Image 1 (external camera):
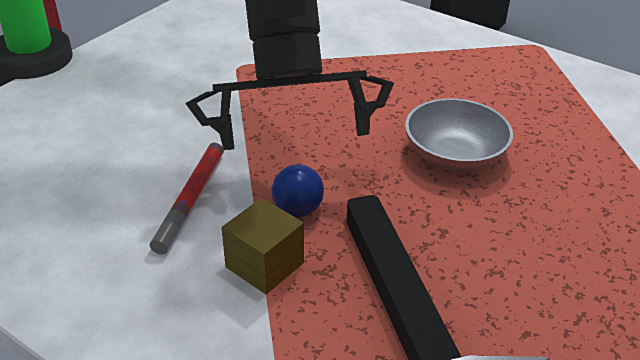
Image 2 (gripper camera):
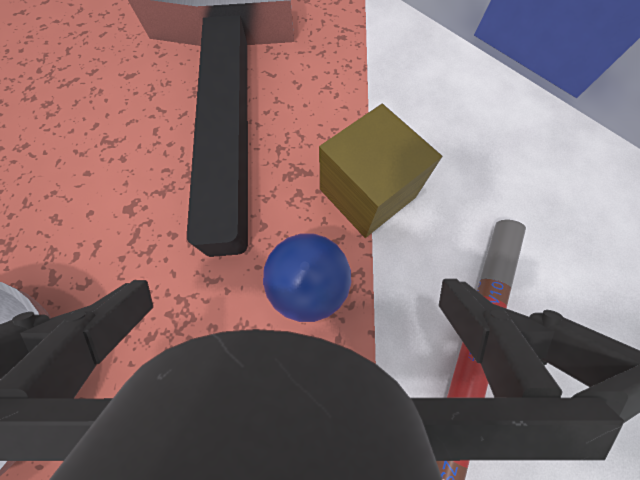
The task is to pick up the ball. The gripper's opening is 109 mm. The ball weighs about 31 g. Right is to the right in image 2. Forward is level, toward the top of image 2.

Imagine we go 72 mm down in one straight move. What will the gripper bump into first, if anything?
The table
